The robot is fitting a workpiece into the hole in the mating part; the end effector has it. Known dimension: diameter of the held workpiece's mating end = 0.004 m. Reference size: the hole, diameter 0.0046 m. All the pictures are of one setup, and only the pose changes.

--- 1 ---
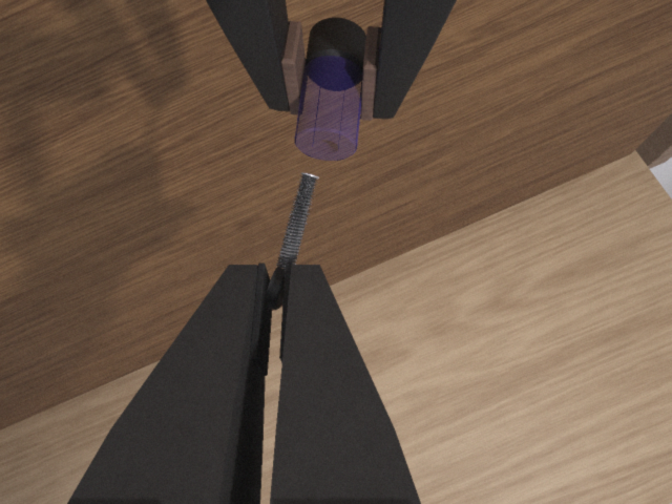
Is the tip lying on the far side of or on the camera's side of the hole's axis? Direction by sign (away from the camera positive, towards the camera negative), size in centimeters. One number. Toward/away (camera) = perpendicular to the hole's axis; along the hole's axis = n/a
0.94
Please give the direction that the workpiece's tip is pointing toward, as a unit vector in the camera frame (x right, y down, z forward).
[0.27, -0.96, -0.13]

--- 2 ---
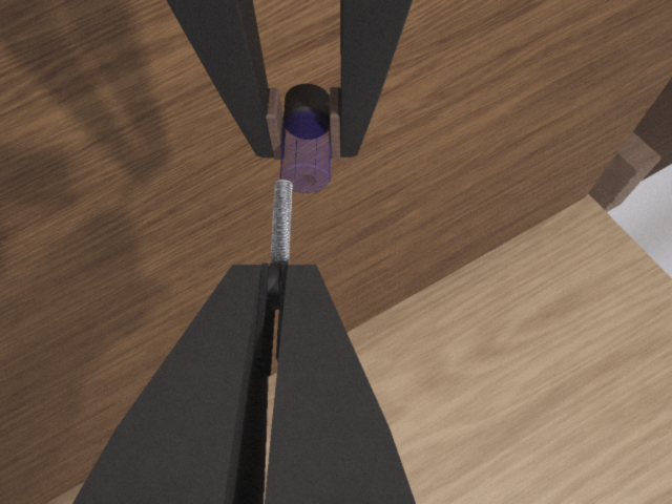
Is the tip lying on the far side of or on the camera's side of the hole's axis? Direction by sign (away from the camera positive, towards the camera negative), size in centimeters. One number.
0.06
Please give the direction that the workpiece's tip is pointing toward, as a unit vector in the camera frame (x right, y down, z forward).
[0.00, -0.94, 0.34]

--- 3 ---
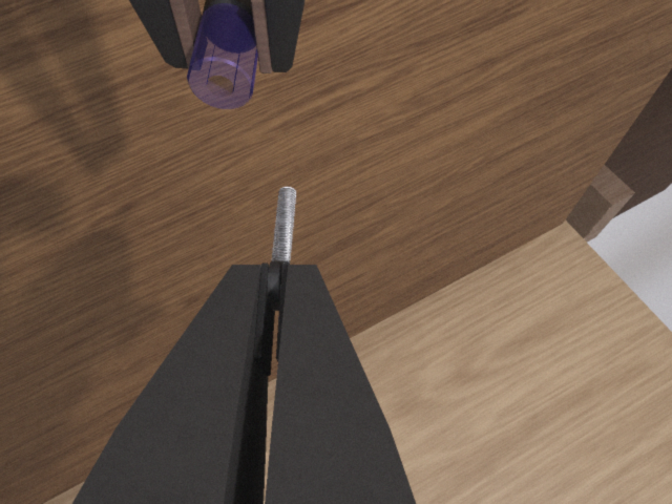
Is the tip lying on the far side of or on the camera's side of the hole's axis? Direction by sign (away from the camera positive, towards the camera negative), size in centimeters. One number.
2.47
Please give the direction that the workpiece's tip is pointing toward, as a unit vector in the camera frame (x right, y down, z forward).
[0.03, -0.88, 0.48]

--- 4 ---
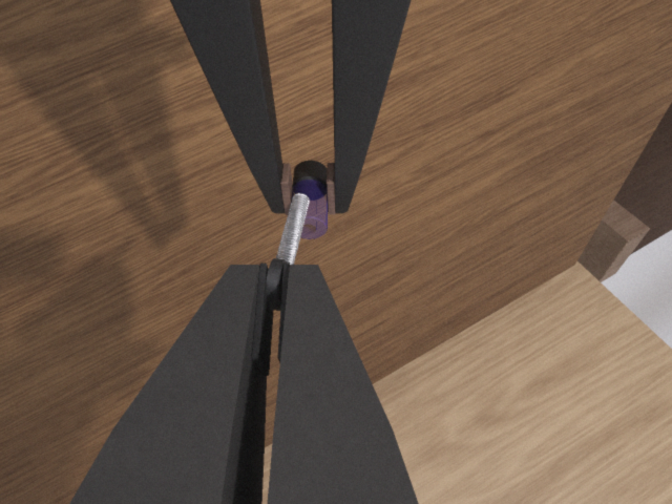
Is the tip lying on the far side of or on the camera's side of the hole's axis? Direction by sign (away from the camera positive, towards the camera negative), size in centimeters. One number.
-2.64
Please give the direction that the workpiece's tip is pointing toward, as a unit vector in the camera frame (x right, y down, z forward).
[0.15, -0.81, 0.57]

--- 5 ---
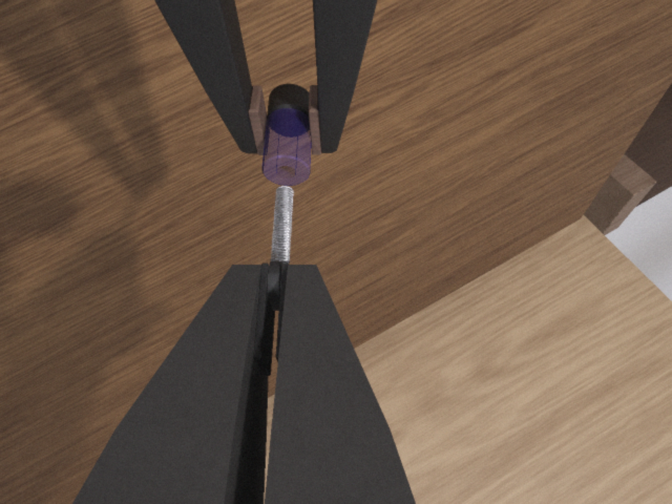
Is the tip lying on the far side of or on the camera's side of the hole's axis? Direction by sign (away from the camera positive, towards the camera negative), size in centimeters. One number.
0.00
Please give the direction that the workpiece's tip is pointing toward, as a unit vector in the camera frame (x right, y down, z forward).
[0.00, -0.88, 0.47]
